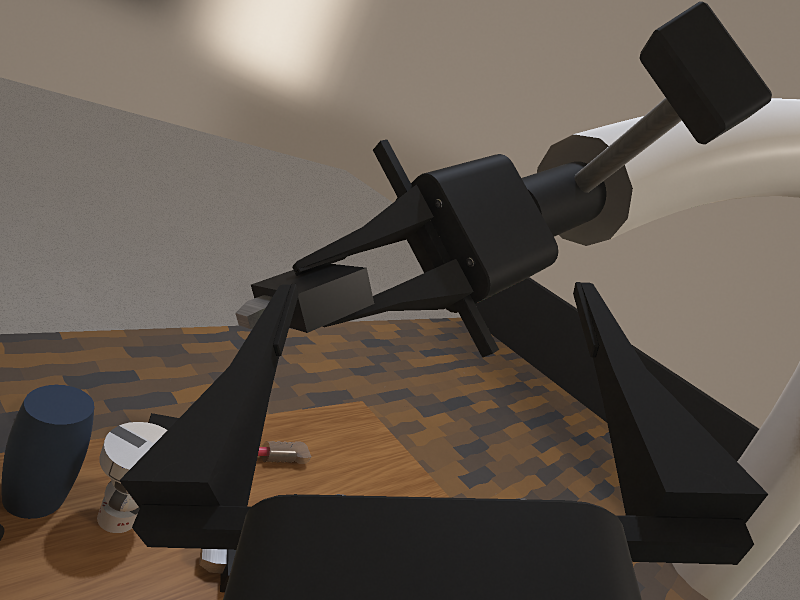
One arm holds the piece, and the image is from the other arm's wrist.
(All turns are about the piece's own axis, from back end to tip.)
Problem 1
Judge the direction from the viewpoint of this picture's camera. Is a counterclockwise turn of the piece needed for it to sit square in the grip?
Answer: Yes
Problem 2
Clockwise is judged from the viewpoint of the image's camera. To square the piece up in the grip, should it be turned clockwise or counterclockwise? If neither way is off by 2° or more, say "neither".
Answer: Counterclockwise
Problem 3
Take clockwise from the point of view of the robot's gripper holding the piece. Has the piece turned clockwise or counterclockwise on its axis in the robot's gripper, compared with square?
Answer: Counterclockwise
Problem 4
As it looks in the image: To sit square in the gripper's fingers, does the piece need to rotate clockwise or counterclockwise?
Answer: Counterclockwise
